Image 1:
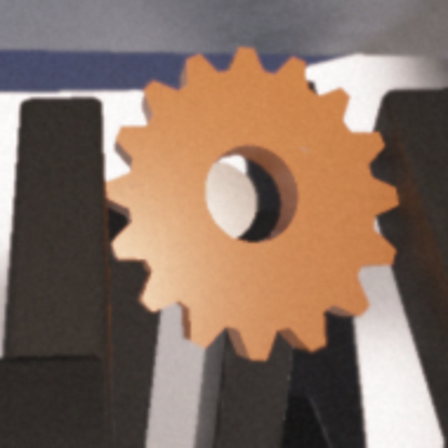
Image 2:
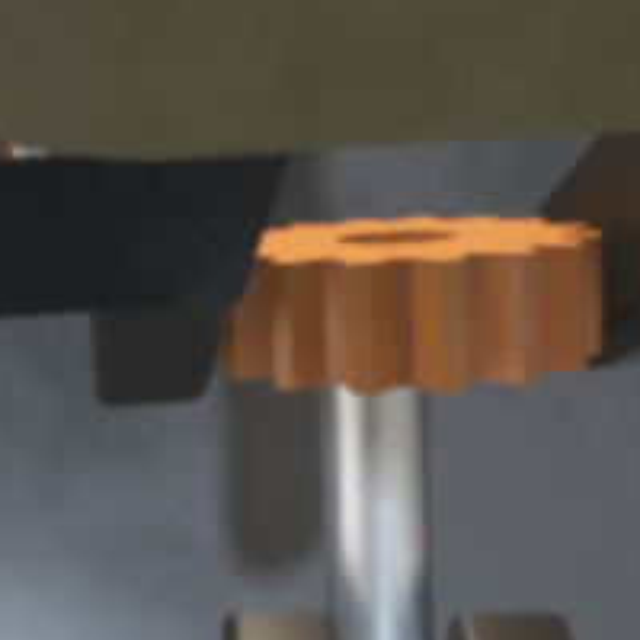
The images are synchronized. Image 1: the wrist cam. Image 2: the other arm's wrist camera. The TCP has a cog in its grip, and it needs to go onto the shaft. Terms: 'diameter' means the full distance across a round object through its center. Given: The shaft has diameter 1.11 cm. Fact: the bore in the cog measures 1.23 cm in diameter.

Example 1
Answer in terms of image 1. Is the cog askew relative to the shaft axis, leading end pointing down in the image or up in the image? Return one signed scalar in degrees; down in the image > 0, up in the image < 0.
0
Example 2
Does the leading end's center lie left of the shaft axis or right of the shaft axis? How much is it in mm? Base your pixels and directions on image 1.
2.8 mm right
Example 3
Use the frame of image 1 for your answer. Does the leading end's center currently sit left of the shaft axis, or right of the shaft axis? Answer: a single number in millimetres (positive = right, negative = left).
+2.8
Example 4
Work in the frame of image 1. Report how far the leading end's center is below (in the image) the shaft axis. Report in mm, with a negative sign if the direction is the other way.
+0.3
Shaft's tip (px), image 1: [218, 200]
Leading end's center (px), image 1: [238, 201]
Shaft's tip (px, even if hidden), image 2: [372, 365]
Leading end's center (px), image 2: [398, 350]
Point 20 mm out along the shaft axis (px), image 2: [366, 170]
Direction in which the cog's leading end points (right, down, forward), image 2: [0.06, 0.99, 0.16]
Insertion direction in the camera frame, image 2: [0.06, 0.99, 0.16]
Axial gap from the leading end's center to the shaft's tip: 1.4 mm
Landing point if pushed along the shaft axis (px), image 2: [399, 364]
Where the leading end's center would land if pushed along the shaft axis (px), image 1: [237, 202]
